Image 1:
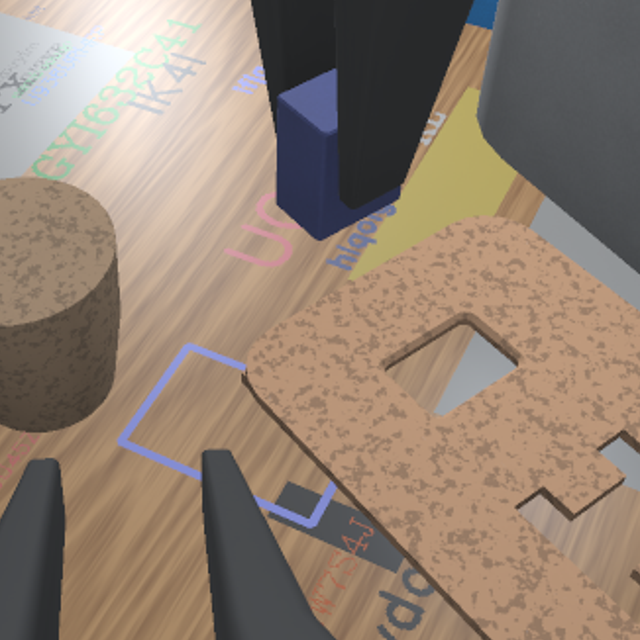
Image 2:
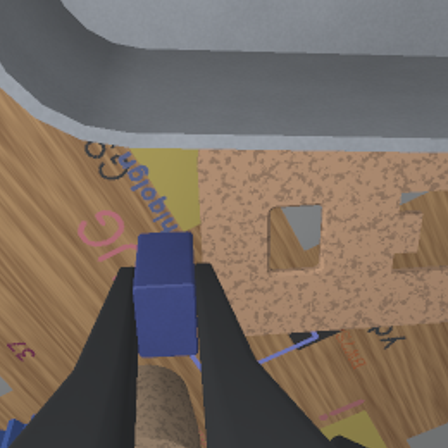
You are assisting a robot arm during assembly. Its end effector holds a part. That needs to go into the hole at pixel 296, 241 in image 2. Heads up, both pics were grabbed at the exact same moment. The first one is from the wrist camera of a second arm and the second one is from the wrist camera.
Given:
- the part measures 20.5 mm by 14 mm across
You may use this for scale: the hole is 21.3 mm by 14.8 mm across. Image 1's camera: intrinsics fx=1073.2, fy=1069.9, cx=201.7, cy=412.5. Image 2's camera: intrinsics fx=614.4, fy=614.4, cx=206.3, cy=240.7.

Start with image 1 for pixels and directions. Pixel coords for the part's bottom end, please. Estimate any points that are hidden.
(337, 201)
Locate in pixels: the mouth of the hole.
(452, 363)
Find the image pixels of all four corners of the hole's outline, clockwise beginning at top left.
(381, 365), (466, 313), (523, 360), (437, 417)
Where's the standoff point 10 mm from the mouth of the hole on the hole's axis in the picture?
(460, 327)
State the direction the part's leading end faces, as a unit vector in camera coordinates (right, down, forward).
[0.04, 0.60, 0.80]
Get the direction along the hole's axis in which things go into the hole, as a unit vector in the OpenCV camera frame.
[0.04, 0.59, 0.80]
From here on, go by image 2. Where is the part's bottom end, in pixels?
(167, 265)
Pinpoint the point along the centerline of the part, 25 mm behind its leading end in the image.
(166, 322)
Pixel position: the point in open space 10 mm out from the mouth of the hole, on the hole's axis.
(303, 259)
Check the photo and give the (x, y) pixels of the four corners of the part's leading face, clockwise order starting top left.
(139, 234), (190, 231), (193, 294), (145, 297)
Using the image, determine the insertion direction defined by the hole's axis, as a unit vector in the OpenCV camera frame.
[-0.06, -0.50, 0.87]
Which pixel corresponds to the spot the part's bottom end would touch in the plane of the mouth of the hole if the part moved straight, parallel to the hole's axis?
(167, 242)
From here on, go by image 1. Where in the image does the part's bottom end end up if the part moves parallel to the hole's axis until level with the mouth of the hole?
(334, 245)
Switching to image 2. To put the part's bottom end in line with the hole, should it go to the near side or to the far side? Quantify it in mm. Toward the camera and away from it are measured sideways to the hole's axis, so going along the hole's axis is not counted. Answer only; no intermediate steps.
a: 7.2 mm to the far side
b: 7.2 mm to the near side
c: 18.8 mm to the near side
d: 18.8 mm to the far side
a
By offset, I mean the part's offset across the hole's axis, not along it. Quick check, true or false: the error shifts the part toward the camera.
True
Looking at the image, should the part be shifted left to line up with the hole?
No
